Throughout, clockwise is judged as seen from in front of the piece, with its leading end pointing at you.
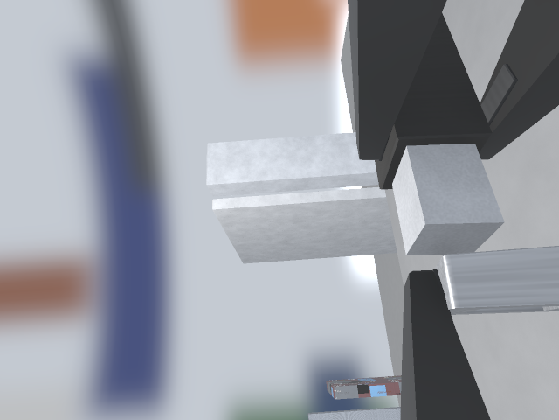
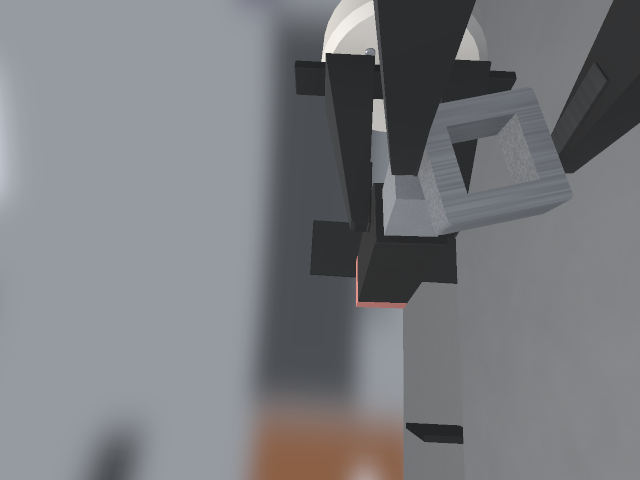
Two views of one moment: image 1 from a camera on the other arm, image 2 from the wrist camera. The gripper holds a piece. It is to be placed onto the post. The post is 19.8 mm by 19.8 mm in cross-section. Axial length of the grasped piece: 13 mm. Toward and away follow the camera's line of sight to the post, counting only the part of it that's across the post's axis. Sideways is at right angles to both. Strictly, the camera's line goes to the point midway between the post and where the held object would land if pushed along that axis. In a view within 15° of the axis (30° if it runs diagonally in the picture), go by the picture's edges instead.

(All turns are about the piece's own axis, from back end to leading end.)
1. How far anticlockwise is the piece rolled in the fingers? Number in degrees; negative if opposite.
-11
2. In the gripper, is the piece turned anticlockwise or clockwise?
Clockwise
